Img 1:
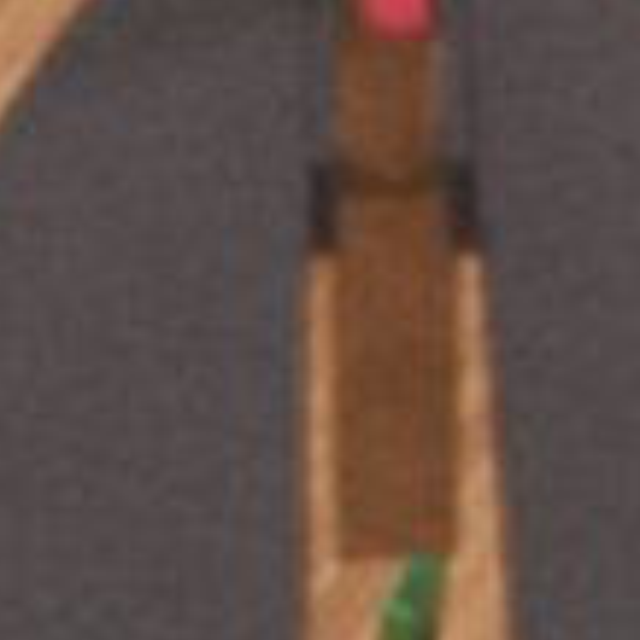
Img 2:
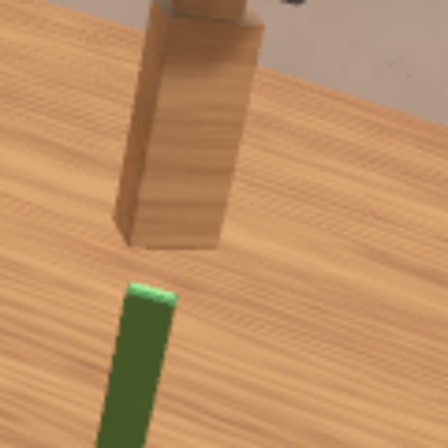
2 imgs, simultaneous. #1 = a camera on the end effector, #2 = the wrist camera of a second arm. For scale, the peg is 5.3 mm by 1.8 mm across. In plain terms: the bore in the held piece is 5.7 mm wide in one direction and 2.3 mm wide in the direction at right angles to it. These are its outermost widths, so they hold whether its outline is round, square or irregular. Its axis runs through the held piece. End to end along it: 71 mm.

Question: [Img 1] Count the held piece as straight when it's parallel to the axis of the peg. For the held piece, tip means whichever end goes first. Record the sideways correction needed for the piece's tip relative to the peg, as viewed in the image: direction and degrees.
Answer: Left, 5°

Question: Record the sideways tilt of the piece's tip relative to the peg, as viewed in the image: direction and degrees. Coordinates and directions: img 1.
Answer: Right, 5°

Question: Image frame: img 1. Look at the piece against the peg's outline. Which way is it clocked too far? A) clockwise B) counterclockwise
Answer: B

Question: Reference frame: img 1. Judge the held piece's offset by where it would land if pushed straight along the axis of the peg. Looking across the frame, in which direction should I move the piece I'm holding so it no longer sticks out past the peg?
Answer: To the right.

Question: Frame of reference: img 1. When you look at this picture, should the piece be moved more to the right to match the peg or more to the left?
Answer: right

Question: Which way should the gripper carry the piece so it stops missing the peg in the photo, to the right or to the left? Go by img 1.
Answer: It should carry it to the right.
